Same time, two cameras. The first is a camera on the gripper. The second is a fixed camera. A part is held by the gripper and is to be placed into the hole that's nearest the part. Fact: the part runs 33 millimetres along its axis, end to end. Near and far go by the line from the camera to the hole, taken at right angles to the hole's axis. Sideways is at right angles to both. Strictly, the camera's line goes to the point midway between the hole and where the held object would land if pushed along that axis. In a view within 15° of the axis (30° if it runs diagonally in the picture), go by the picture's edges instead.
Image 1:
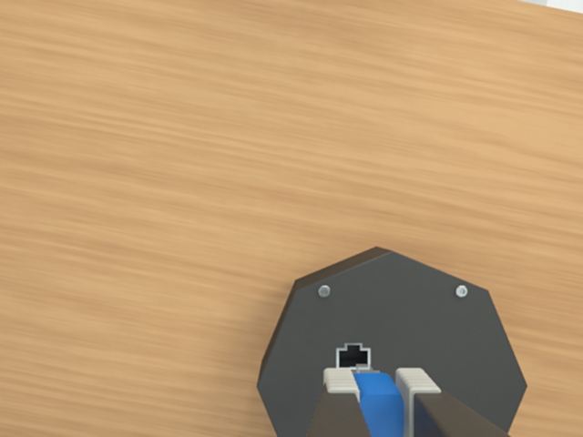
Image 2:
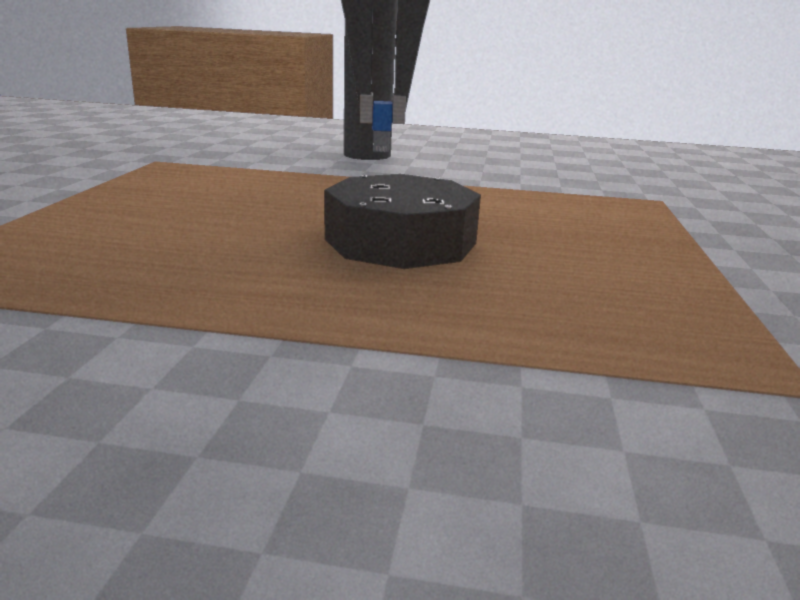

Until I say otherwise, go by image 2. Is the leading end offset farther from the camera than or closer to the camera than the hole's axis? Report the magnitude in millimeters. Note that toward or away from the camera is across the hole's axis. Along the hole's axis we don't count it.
farther, 0.1 mm
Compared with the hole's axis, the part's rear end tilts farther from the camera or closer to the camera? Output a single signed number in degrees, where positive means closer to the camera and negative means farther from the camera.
0
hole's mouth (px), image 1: x=353, y=358
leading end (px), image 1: x=362, y=379
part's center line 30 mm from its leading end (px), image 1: x=379, y=413
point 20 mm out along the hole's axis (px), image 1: x=360, y=374
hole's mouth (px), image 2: x=380, y=186
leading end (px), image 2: x=381, y=151
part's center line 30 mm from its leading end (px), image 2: x=382, y=107
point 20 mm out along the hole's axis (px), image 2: x=381, y=159
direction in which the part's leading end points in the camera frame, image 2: [-0.05, 0.91, 0.41]
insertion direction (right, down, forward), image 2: [-0.04, 0.91, 0.41]
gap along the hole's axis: 25.9 mm
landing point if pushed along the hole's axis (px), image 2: x=380, y=186
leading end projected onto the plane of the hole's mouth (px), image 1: x=353, y=358
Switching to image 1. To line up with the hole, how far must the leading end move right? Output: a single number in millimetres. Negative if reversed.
0.1
